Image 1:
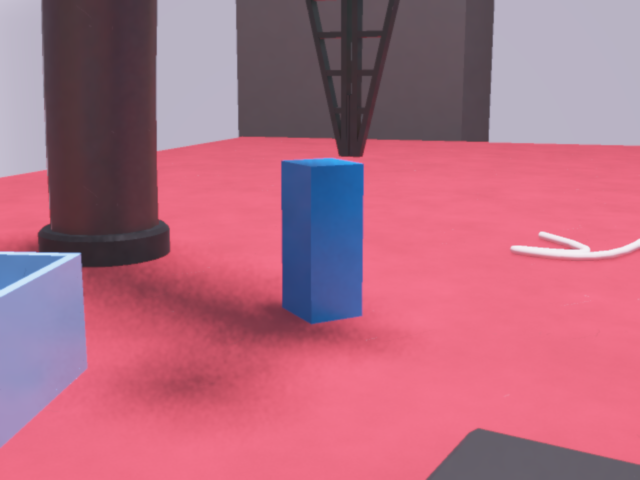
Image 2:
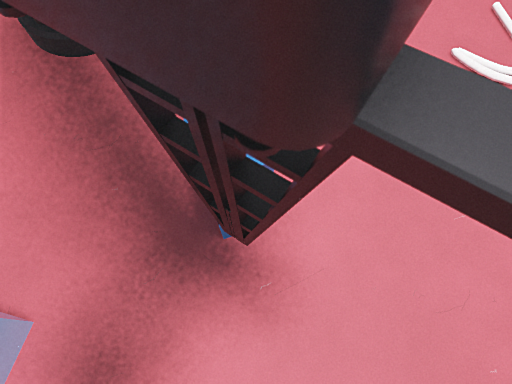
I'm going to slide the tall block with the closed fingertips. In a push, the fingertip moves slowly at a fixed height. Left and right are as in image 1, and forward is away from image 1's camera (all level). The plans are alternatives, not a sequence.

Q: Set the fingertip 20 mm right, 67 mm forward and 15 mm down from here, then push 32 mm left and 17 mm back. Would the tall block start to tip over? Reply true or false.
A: true

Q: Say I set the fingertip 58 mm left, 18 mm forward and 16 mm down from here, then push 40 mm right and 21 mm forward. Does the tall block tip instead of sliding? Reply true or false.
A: true
